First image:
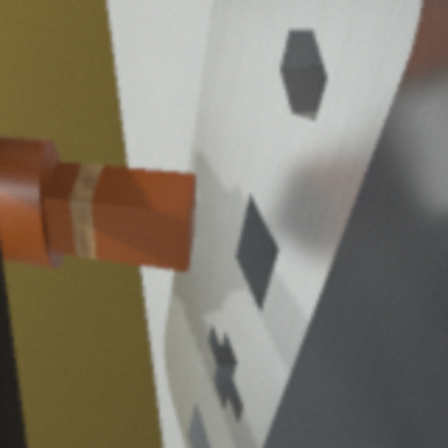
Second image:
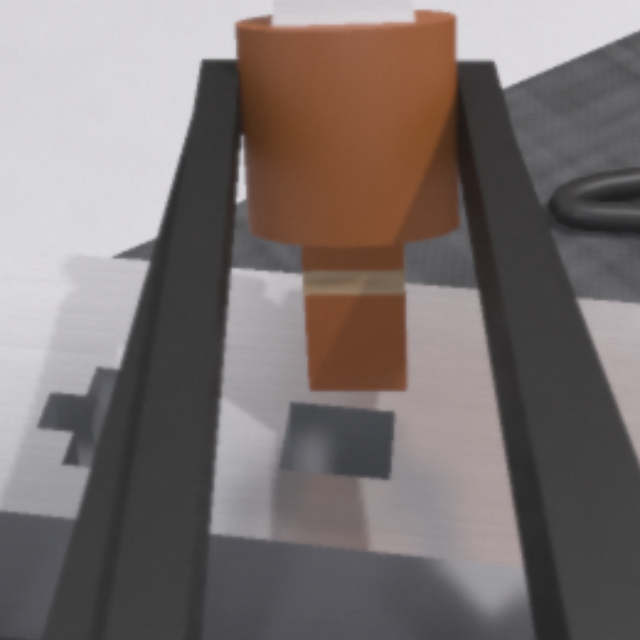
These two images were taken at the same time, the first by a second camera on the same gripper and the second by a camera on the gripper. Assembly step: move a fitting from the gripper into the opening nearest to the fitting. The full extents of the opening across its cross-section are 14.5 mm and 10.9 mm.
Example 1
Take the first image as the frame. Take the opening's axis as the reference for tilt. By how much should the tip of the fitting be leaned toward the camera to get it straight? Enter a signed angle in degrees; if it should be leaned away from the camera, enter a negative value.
-18°
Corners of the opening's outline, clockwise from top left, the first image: x=250, y=192, x=279, y=249, x=260, y=313, x=235, y=256
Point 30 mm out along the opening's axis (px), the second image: x=342, y=278
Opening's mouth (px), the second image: x=338, y=439
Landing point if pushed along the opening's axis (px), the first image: x=246, y=219
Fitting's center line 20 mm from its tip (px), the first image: x=60, y=207
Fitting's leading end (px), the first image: x=192, y=223
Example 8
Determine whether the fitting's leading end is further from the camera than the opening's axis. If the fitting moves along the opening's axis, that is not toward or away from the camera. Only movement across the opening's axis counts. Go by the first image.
Yes
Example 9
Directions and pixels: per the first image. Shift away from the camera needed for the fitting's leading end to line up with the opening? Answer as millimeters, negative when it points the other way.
-1.4
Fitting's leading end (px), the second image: x=359, y=375
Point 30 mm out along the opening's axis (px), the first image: x=46, y=266
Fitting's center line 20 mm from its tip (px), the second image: x=353, y=233
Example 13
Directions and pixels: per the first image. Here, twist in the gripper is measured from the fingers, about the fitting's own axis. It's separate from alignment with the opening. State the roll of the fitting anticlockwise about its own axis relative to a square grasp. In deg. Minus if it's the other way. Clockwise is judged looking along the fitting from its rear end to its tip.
-5
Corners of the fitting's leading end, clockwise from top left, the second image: x=316, y=360, x=405, y=359, x=405, y=391, x=311, y=391
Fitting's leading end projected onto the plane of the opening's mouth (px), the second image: x=358, y=412
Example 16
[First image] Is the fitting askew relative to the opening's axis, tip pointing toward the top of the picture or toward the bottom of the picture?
Down
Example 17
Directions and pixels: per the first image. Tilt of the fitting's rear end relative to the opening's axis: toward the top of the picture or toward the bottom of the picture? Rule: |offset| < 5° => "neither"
Up
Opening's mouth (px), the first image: x=255, y=253
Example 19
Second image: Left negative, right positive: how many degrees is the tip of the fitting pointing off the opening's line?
4°
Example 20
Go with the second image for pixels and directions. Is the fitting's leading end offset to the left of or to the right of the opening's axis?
Right
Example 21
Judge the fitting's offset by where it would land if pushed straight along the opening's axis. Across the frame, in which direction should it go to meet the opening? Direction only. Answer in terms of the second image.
left
